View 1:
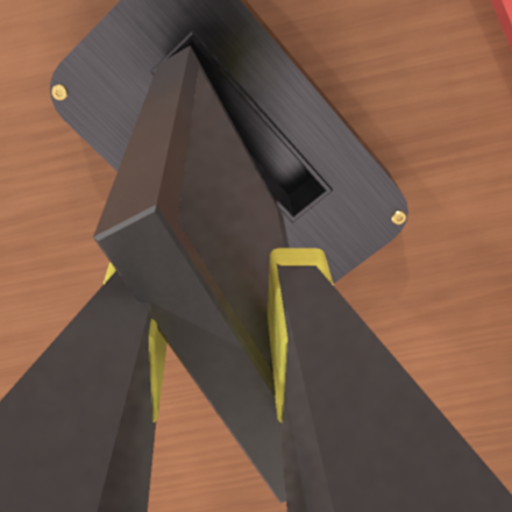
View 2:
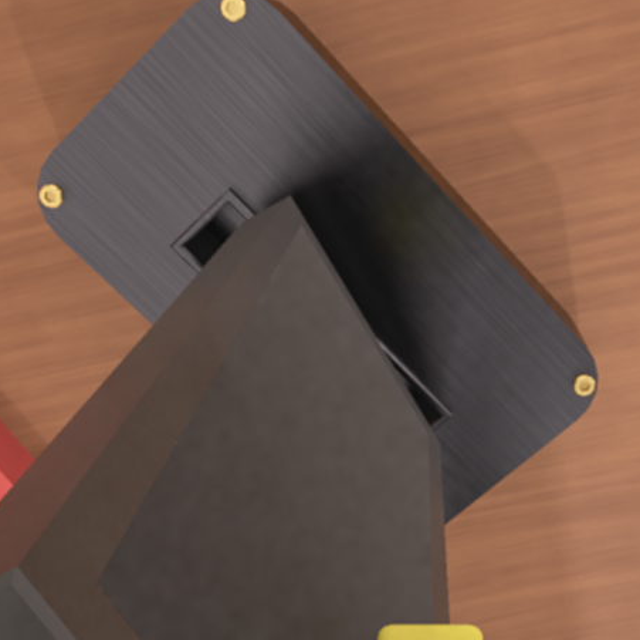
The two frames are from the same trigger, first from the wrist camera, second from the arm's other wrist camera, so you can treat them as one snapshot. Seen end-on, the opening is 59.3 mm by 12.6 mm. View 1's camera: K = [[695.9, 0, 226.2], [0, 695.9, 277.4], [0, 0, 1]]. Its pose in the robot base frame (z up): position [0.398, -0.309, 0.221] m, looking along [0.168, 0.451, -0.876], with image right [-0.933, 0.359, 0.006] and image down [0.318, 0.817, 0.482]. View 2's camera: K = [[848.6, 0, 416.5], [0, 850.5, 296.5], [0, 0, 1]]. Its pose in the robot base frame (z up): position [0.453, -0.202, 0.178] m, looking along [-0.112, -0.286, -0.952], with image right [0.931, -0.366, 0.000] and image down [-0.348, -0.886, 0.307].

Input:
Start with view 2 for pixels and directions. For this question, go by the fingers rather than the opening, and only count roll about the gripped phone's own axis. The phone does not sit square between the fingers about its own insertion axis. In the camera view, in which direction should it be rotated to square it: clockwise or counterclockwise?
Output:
Clockwise
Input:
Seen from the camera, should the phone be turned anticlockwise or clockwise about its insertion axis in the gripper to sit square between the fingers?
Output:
Clockwise
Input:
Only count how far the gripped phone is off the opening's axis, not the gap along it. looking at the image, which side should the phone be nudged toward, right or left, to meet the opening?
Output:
left
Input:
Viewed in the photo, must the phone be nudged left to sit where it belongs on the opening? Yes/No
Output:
Yes
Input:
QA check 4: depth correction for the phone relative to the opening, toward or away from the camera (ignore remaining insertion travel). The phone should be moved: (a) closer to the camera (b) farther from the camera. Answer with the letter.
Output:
b
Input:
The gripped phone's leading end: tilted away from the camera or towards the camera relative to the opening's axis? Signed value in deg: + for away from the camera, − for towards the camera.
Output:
0
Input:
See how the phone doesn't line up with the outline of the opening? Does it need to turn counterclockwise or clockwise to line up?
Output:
counterclockwise
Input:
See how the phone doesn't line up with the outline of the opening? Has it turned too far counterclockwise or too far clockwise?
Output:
clockwise
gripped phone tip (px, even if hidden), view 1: (224, 143)
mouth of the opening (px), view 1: (245, 134)
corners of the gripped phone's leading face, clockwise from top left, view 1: (161, 64), (189, 48), (280, 214), (254, 227)
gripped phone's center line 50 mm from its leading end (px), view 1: (224, 212)
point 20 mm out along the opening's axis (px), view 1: (248, 156)
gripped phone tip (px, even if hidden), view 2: (346, 336)
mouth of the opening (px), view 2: (315, 334)
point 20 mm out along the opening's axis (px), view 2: (302, 374)
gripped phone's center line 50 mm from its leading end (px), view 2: (316, 467)
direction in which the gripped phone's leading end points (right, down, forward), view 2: [0.00, -0.31, 0.95]
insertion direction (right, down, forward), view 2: [0.00, -0.31, 0.95]
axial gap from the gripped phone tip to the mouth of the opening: 4.8 mm
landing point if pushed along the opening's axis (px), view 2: (348, 327)
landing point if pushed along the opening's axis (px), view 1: (224, 138)
